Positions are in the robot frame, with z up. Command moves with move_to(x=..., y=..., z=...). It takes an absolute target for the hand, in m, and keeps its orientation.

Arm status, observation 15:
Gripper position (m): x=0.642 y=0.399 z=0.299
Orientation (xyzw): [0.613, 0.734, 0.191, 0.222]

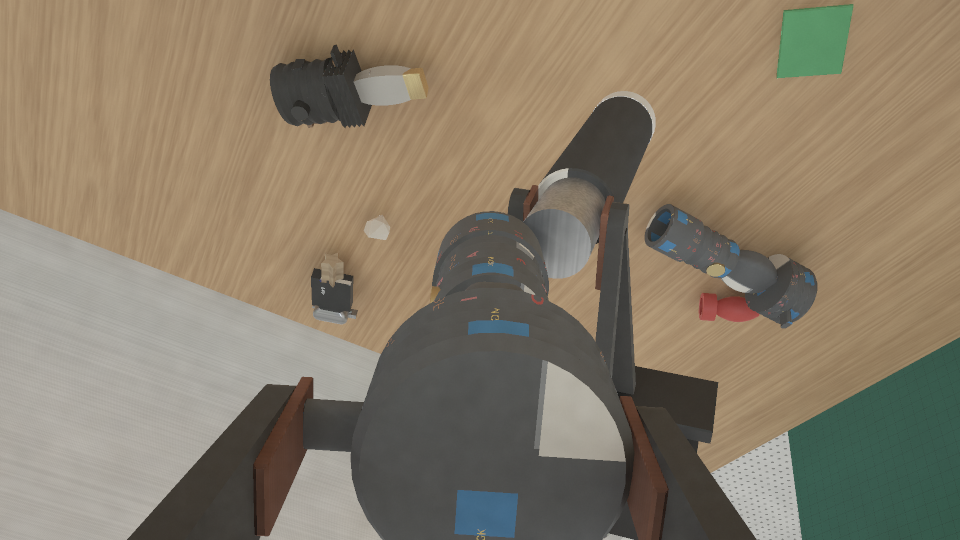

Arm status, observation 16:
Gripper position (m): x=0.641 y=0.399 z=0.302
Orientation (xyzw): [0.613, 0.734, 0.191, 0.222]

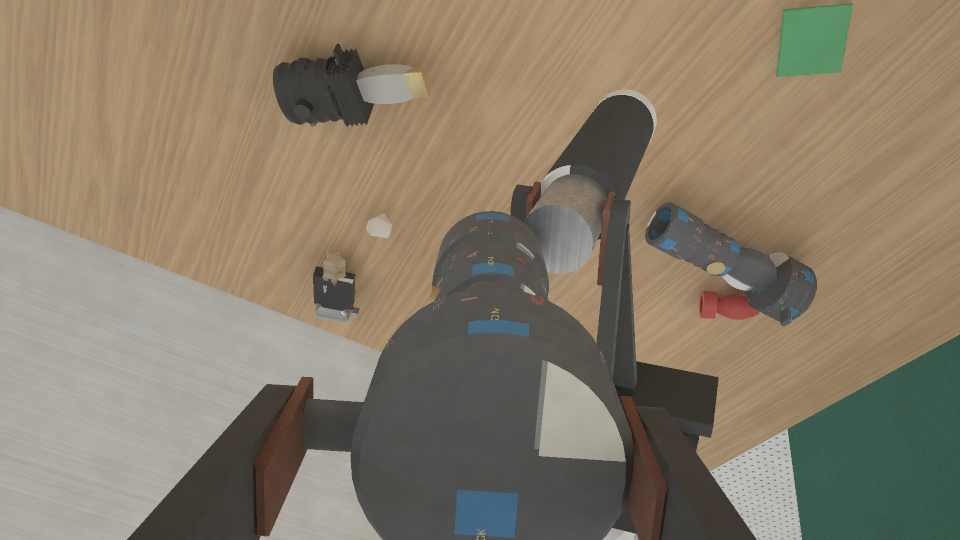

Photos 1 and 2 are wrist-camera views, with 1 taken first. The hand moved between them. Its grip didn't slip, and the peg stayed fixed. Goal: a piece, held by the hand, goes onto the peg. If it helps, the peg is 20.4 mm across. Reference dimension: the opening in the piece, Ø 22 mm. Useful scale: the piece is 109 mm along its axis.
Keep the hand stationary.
move_to(x=0.641, y=0.399, z=0.302)

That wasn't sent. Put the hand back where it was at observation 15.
move_to(x=0.642, y=0.399, z=0.299)
